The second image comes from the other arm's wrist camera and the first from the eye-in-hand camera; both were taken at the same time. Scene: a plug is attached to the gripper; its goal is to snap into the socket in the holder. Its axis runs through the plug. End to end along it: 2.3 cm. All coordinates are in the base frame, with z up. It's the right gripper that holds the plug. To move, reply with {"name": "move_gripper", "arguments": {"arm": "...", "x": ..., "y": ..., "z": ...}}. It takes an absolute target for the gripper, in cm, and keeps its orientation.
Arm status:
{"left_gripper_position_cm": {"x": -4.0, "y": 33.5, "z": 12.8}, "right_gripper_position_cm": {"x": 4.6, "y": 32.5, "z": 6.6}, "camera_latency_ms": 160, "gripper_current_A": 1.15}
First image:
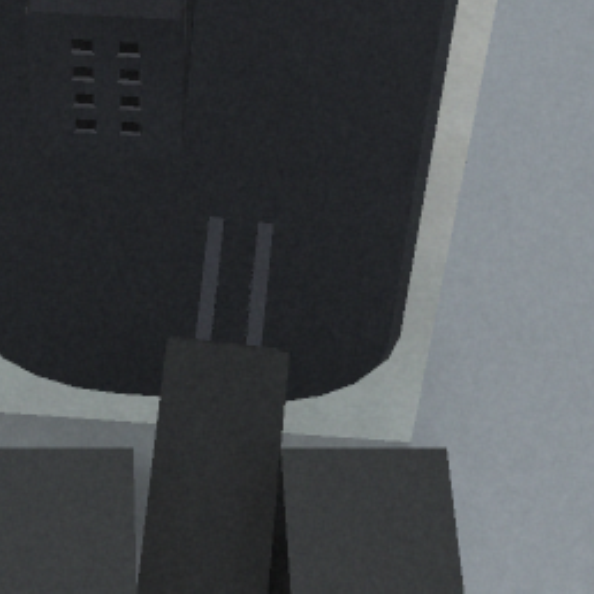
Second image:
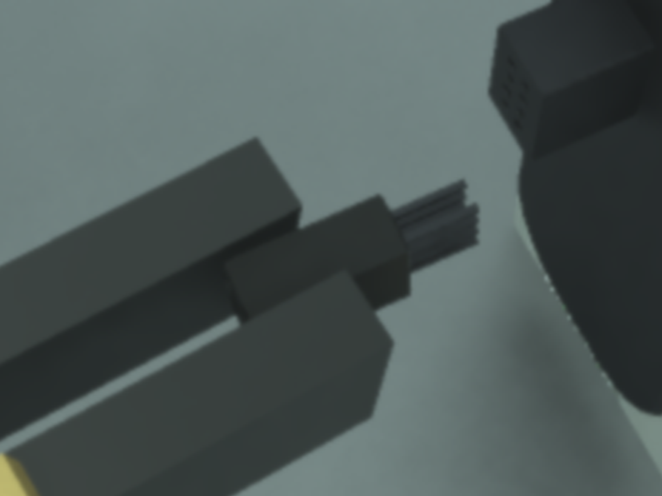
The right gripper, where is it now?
{"x": 4.6, "y": 32.5, "z": 6.6}
